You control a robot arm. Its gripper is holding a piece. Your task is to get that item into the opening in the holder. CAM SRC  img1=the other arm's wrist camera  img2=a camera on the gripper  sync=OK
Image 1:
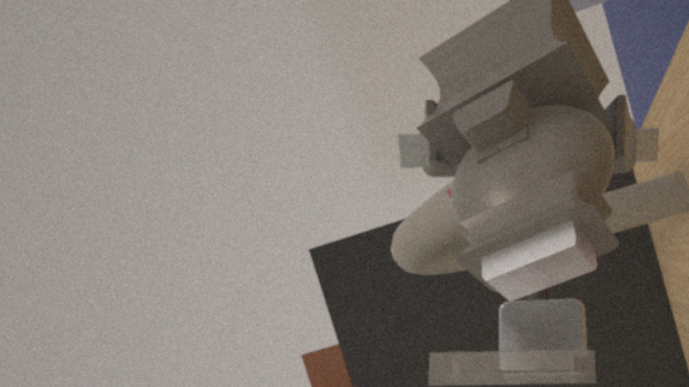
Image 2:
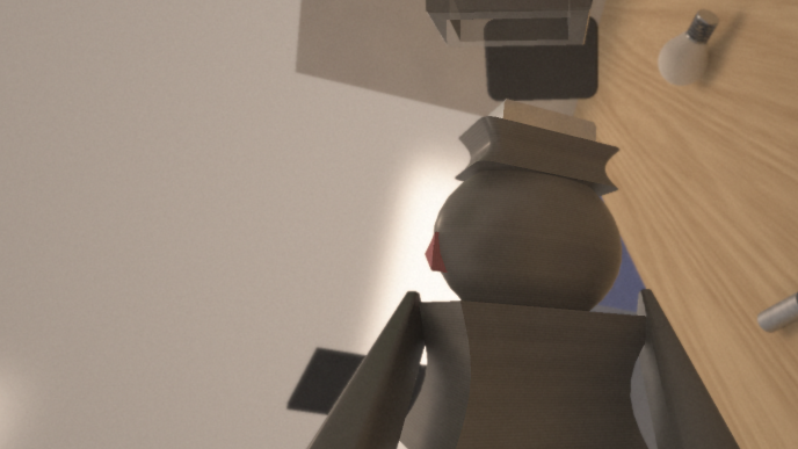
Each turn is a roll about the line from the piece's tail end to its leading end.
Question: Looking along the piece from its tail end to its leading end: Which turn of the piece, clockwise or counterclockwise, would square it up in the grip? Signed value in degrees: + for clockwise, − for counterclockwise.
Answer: -28
